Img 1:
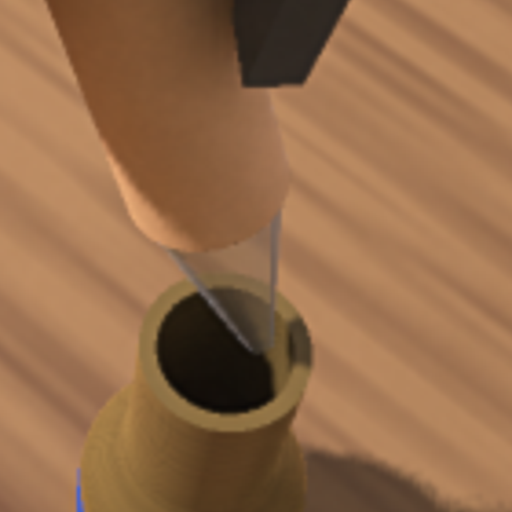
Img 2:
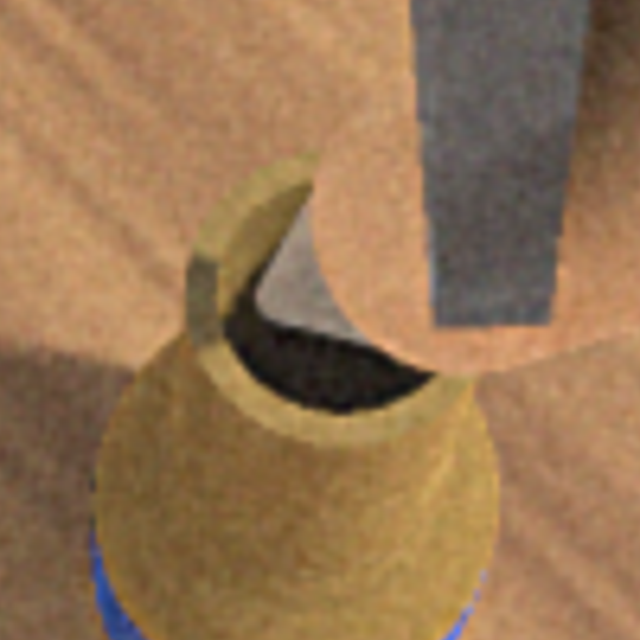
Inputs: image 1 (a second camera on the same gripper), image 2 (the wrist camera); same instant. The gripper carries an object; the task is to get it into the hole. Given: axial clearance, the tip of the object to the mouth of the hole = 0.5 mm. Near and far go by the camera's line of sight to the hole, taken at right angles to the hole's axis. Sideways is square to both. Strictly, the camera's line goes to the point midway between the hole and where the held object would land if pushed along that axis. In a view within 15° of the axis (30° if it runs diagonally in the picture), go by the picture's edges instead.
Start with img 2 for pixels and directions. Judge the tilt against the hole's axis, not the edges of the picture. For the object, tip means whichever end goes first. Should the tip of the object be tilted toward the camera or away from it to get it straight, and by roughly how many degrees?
Toward the camera, 8°
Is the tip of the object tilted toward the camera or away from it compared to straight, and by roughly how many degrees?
Away from the camera, 8°
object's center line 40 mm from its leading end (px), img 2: (604, 158)
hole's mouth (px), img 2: (341, 295)
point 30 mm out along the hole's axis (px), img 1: (264, 199)
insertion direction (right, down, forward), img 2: [-0.07, 0.29, 0.95]
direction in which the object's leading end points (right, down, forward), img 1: [0.34, 0.60, 0.72]
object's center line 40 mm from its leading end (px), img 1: (165, 58)
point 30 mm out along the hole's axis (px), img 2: (393, 57)
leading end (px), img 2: (279, 297)
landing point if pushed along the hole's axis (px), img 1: (259, 344)
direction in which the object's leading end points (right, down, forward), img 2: [-0.32, 0.10, 0.94]
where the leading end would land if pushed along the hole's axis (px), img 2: (278, 301)
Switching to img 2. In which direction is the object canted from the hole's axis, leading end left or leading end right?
left
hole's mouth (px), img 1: (225, 349)
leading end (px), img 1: (259, 342)
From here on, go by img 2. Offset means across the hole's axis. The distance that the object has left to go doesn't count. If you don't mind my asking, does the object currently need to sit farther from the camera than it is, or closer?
farther
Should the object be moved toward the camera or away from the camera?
away from the camera
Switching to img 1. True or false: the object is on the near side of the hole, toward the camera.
False
